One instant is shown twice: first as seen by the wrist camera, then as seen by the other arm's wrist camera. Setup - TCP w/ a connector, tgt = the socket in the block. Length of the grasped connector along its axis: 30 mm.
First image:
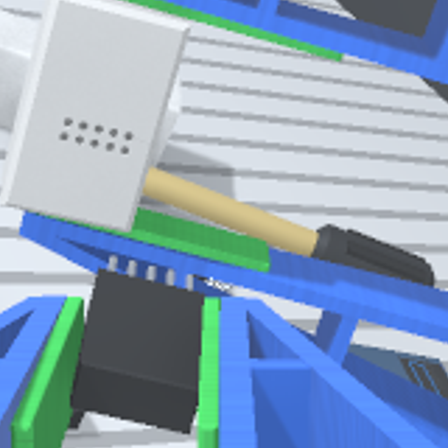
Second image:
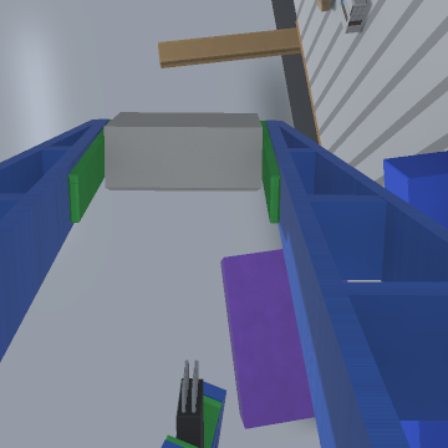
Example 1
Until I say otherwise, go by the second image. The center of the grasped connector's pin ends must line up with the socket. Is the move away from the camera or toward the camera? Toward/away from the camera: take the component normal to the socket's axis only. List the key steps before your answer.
The second image: leading end at (190, 374), socket at (197, 181)
The first image: leading end at (149, 277), socket at (96, 136)
Let g be the gap along the axis, d the offset away from the second image's camera, and s the offset to the right in the second image
s ≈ -1.7 mm
In the second image it looks 49.8 mm out along the axis: 0.96 g - 0.27 d = 49.8
In the first image it looks 5.2 mm across the axis (right is positive): -0.93 d - 0.37 s = 5.2
Solving: g = 50.5 mm, d = -4.9 mm
=> Away

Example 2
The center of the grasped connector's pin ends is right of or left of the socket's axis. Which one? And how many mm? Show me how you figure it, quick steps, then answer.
Leading end at (190, 374), socket at (197, 181)
Gap along the axis ≈ 50.2 mm
Pushed straight in, it lands at (190, 186)
Its miss has a component of 6.7 px left
Scale that way ≈ 3.93 px/mm
Offset = 6.7 / 3.93 = 1.7 mm
=> Left, 1.7 mm

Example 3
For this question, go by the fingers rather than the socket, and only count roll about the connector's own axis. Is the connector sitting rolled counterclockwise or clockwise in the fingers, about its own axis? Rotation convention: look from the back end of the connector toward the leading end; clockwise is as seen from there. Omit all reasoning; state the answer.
Clockwise

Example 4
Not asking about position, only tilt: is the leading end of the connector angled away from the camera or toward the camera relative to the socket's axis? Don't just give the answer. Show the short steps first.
Leading end at (190, 374)
20 mm back along its center line: (190, 438)
If it were straight, that would be at (189, 445)
The difference has a component of 6.4 px away from the camera
At about 2.66 px/mm, that's 6.4 / 2.66 = 2.4 mm
Its back end leans asin(2.4 / 20) = 7° that way, so its leading end points toward the camera
=> Toward
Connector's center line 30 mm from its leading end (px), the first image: (135, 398)
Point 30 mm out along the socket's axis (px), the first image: (103, 213)
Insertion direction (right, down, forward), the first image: [-0.11, -0.42, 0.90]
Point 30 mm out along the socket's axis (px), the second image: (196, 291)
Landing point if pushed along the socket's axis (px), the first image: (128, 135)
